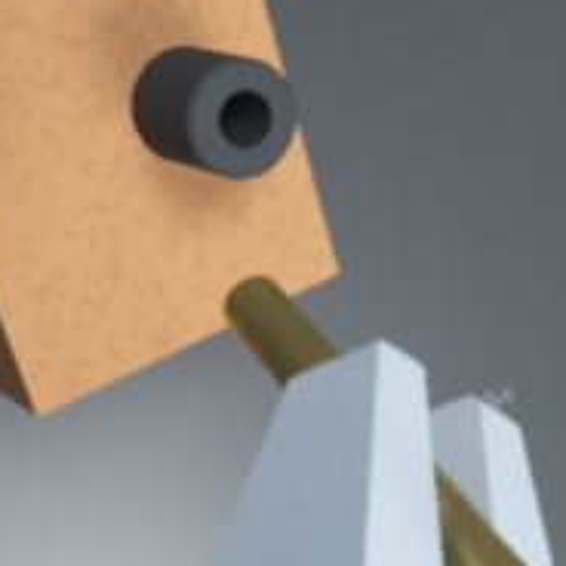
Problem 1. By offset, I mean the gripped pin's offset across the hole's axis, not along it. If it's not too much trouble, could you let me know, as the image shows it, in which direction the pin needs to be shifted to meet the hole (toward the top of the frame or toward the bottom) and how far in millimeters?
Toward the top of the frame, 14.2 mm
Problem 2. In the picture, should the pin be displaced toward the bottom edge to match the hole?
No
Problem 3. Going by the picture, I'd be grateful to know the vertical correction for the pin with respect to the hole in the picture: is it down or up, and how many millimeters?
Up, 14.2 mm
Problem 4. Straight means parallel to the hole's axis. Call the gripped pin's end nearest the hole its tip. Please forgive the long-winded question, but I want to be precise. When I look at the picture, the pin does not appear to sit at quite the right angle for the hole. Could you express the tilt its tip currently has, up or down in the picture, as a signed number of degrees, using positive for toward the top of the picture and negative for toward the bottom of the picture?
+18°
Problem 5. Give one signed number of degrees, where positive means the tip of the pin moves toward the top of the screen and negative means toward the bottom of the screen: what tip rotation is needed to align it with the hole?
-18
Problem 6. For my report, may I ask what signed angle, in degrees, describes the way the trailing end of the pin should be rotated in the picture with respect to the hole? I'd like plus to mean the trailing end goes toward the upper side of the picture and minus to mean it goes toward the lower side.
+18°
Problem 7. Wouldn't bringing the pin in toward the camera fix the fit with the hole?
No
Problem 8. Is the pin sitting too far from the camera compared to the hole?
No
